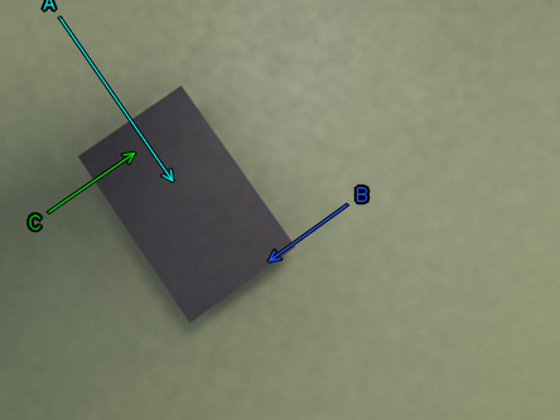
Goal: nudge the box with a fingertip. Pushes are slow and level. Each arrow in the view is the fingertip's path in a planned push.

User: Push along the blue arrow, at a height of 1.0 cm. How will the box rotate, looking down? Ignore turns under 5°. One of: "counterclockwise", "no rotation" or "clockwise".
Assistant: clockwise
